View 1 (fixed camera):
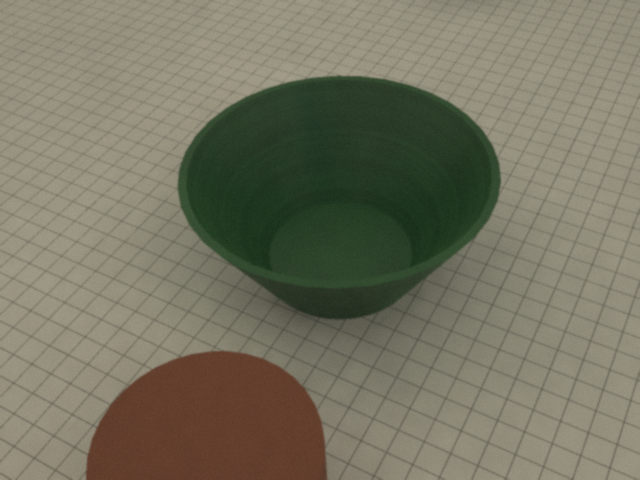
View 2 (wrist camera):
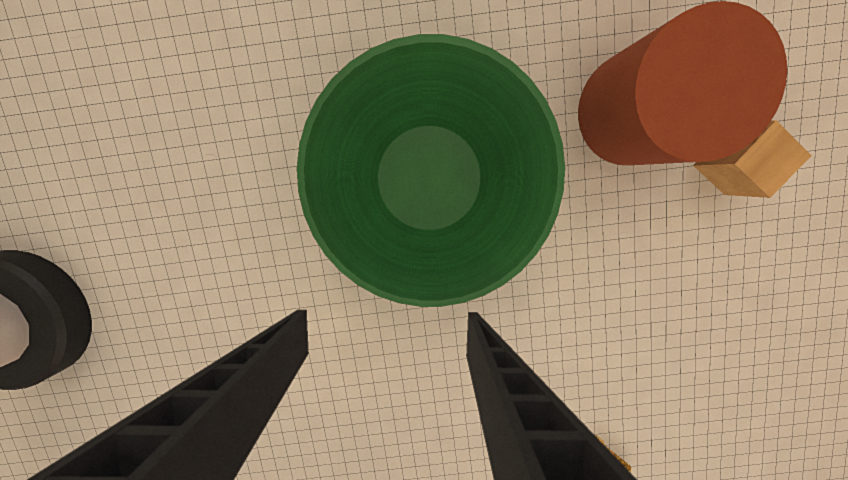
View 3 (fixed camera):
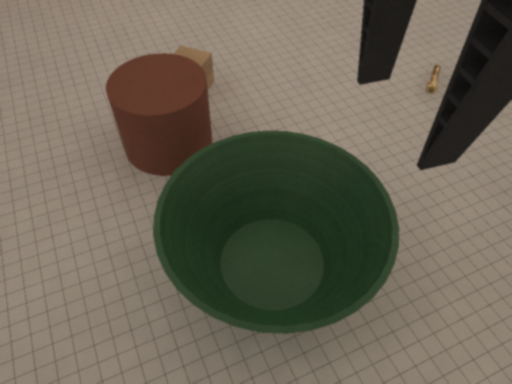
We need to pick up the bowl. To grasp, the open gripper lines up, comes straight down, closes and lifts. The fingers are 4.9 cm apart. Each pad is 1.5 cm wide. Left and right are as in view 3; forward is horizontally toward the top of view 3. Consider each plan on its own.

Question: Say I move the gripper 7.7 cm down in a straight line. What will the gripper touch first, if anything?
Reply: The bowl

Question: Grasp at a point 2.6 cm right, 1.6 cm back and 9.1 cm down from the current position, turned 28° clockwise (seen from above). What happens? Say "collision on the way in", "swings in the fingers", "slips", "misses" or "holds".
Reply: misses

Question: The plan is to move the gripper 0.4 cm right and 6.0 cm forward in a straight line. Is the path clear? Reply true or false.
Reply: true

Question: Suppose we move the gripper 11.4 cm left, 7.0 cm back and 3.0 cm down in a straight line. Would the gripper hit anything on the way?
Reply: No.
